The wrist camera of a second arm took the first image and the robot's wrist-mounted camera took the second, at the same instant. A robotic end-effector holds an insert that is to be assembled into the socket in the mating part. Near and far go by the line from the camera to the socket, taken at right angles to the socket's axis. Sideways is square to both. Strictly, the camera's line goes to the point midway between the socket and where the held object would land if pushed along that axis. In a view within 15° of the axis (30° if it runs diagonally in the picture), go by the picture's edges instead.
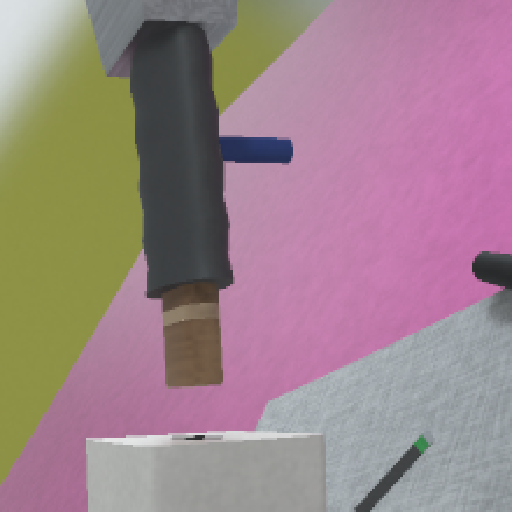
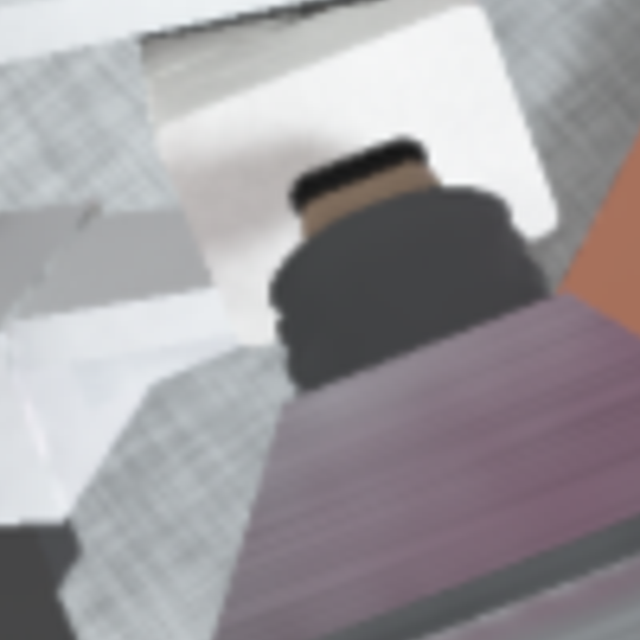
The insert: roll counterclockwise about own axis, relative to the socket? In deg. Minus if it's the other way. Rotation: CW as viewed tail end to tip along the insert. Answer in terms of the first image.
0.0
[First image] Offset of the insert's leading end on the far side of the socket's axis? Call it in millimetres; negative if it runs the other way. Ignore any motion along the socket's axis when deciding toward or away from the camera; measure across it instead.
0.0
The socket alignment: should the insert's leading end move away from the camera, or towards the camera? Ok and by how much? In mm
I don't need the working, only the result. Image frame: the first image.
0.0 mm
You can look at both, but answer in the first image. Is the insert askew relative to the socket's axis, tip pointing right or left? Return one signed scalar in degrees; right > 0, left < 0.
0.1
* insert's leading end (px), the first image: [193, 386]
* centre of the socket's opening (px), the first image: [196, 437]
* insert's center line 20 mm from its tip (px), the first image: [180, 182]
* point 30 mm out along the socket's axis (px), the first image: [176, 132]
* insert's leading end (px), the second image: [369, 204]
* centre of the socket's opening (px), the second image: [359, 179]
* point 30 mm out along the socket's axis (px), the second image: [429, 358]
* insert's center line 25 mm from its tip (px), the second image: [428, 357]
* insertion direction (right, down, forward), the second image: [0.03, -0.31, 0.95]
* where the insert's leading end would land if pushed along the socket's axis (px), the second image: [359, 179]
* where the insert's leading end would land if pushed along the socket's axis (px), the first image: [195, 437]
